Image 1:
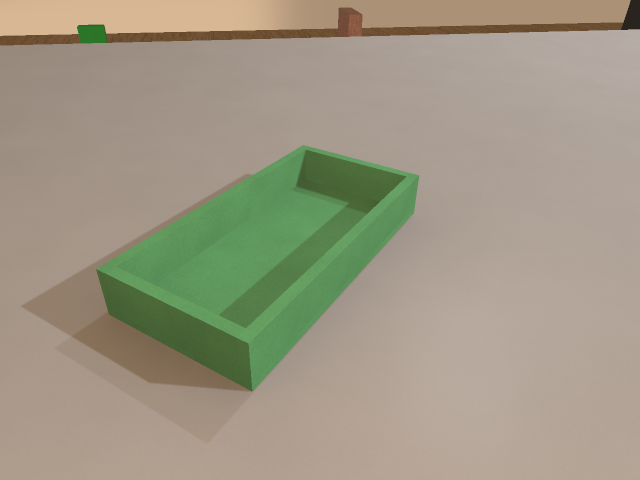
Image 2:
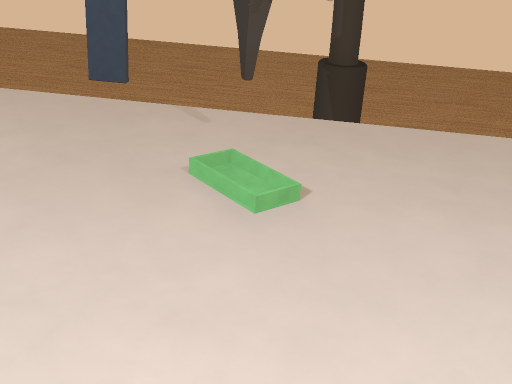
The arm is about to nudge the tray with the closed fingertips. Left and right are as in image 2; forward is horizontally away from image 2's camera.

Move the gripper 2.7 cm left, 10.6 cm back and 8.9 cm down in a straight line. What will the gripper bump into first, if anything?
The tray
